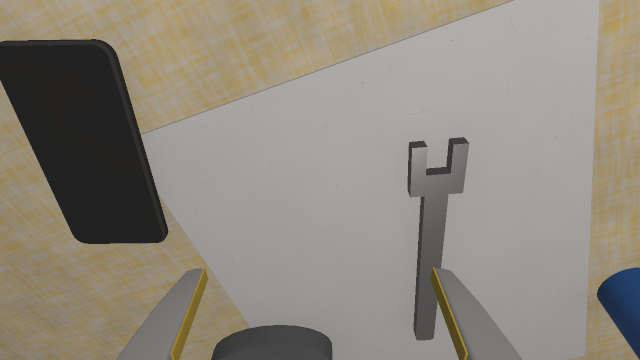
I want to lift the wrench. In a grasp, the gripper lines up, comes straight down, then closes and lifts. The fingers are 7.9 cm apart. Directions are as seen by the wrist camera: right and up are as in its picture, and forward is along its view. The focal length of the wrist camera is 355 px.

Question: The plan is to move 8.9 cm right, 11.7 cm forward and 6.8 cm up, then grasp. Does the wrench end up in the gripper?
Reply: No.
